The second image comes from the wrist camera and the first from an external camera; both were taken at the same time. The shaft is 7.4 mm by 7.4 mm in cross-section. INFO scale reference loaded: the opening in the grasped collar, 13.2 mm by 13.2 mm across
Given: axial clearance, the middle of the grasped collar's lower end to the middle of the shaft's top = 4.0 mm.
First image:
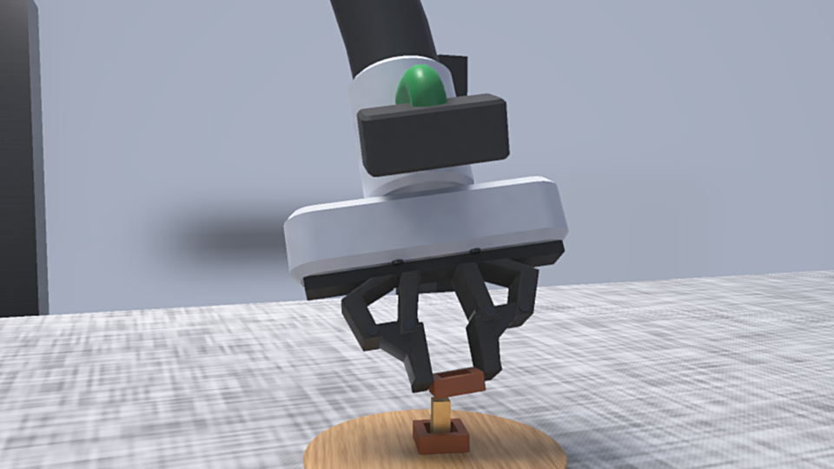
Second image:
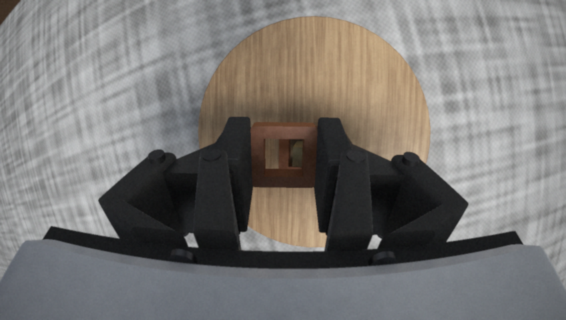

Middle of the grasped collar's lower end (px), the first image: [456, 391]
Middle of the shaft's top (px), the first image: [440, 399]
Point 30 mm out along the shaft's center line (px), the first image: [441, 330]
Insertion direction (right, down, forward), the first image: [-0.01, 1.00, 0.09]
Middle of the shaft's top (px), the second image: [302, 157]
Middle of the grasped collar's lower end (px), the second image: [283, 151]
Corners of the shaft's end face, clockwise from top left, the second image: [292, 147], [312, 147], [312, 167], [292, 166]
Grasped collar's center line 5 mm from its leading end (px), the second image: [283, 155]
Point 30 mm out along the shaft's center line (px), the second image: [295, 177]
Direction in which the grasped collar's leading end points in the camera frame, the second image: [0.01, -0.33, 0.94]
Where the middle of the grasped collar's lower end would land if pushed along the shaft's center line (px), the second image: [285, 149]
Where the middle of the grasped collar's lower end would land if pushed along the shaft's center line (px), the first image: [456, 400]
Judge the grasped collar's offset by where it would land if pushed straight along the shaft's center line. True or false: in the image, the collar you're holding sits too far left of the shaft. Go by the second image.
True
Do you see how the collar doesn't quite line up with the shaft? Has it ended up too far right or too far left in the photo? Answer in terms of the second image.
It's ended up too far left.
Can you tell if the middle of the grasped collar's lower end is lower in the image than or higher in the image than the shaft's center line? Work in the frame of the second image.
Higher
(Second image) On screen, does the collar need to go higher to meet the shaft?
No
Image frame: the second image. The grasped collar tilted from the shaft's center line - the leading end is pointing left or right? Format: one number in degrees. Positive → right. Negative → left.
-7
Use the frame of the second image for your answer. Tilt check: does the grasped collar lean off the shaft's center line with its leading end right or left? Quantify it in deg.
7° left
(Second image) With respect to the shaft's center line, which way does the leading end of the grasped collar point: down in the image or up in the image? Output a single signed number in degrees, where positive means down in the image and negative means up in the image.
-8
